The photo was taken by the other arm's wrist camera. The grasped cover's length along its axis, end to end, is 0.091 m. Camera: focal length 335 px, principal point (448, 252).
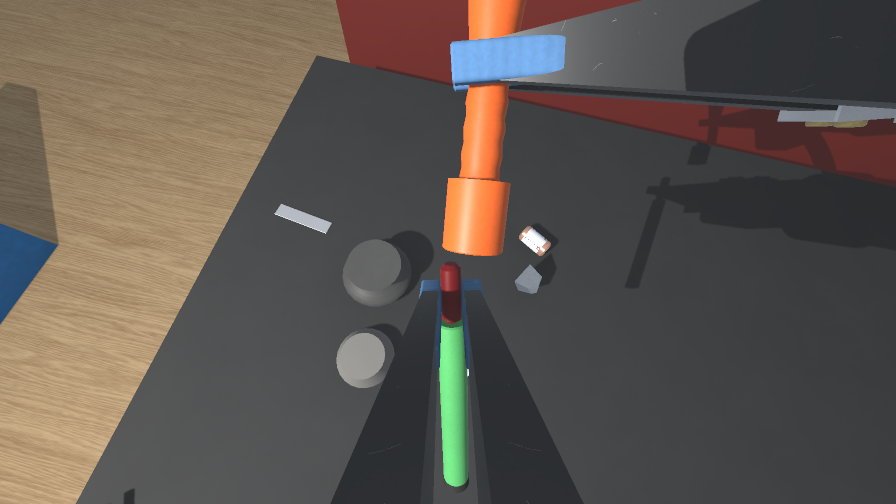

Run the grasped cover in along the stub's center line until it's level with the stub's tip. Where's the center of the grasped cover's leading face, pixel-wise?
(472, 296)
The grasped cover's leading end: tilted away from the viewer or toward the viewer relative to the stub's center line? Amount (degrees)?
toward, 8°
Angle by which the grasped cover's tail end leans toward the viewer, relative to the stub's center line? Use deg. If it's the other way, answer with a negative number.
-8
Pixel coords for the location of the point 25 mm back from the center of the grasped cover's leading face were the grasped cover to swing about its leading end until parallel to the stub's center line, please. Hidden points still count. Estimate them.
(471, 145)
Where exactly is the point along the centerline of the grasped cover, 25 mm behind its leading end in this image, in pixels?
(482, 146)
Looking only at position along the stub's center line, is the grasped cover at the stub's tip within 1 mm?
no
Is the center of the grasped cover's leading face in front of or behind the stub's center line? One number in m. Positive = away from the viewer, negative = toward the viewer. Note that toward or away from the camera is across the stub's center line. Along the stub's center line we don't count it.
-0.0253
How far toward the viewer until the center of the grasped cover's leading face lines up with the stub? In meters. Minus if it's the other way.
-0.0253
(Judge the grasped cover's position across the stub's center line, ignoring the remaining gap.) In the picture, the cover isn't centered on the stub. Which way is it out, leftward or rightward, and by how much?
Rightward, 6.3 mm
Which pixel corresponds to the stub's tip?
(450, 263)
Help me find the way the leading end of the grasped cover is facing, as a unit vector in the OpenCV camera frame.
[-0.08, 0.98, 0.18]
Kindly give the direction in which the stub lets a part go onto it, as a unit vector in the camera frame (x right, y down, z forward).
[0.03, 0.95, 0.32]
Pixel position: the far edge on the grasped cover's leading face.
(470, 245)
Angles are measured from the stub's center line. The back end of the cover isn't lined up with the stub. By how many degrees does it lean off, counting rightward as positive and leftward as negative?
+6°
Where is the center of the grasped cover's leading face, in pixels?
(472, 249)
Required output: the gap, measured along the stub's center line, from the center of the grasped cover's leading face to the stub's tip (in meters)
0.0131 m
